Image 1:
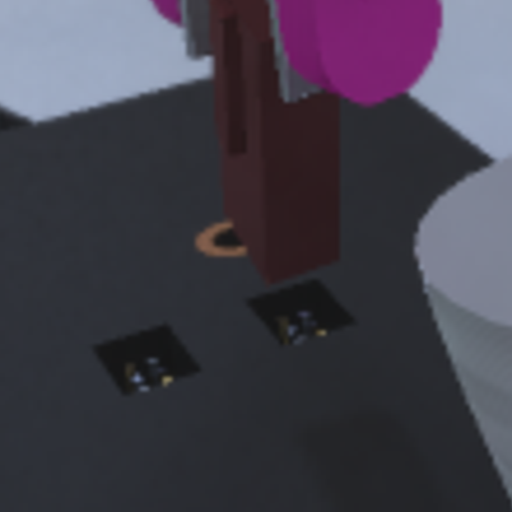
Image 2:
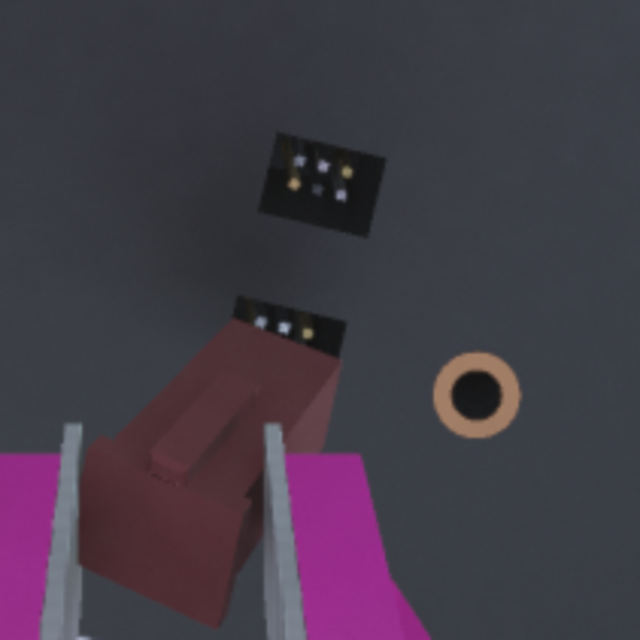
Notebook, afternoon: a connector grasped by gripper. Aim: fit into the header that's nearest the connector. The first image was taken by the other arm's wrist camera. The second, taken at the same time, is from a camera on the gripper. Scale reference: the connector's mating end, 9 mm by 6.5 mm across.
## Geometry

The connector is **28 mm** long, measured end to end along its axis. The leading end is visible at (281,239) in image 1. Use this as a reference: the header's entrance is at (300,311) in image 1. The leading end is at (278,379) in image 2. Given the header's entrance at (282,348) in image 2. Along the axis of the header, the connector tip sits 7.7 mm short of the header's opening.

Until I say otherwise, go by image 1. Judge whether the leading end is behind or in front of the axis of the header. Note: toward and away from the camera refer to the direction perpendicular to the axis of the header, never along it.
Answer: in front
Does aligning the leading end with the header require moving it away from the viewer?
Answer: yes
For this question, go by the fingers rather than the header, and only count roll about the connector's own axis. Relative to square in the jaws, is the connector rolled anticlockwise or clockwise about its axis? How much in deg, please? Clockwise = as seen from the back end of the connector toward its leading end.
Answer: clockwise, 14°
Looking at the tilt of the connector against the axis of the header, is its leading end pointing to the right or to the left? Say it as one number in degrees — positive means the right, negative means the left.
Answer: -4
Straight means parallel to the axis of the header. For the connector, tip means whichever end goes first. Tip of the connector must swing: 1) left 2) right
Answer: 2
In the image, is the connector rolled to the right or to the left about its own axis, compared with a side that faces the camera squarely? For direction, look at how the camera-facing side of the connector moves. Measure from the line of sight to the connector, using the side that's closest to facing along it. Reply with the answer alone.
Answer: right
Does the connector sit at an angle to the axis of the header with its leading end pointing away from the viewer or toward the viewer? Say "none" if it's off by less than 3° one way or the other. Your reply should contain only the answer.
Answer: away
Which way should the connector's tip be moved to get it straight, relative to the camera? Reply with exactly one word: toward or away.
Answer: toward
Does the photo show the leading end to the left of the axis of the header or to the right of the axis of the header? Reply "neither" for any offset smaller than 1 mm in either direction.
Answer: neither
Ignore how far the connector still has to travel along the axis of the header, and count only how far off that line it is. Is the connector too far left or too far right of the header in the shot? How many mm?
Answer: Left, 0.7 mm
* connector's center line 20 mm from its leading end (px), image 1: (275,61)
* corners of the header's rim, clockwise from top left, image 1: (243,300), (316,278), (358,322), (282,346)
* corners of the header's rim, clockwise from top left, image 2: (237,295), (347,321), (328,401), (217,375)
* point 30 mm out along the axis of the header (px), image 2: (314,578)
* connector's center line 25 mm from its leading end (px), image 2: (165,519)
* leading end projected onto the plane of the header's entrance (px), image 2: (272,331)
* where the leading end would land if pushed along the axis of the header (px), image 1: (292,320)
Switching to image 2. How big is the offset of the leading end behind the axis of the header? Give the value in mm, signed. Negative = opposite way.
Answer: -1.5
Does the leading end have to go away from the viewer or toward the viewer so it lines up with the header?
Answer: away
